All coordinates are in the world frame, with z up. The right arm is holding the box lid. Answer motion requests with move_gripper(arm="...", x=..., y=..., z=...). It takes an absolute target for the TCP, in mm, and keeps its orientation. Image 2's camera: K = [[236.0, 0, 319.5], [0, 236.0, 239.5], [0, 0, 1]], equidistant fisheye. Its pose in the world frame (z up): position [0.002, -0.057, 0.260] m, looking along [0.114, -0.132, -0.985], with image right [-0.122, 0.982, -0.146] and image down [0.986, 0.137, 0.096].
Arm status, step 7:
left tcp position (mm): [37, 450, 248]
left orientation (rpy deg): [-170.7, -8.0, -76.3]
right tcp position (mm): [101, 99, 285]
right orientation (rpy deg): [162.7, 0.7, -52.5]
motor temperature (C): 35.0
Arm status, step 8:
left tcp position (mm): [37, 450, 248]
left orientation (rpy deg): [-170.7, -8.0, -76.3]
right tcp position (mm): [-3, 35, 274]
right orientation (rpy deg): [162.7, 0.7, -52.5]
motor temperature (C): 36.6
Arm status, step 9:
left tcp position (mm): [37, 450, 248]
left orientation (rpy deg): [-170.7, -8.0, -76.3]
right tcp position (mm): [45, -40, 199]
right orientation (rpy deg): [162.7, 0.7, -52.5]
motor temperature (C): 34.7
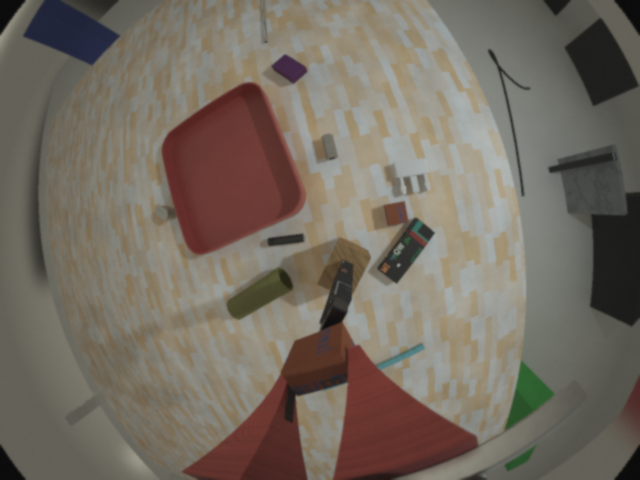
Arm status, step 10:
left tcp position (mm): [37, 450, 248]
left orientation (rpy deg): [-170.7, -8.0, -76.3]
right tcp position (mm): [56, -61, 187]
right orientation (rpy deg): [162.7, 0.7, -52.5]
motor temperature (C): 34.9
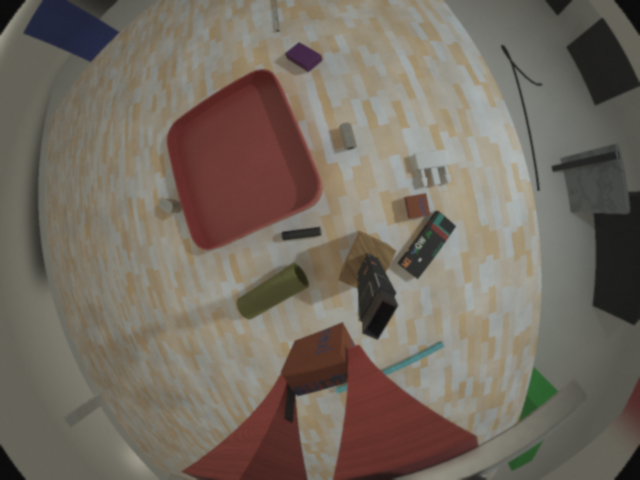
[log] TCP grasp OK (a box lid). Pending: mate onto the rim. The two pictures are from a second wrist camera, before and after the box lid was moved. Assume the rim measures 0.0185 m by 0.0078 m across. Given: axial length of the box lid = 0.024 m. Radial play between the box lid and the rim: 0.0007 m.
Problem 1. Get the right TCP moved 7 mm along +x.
move_gripper(arm="right", x=63, y=-61, z=187)
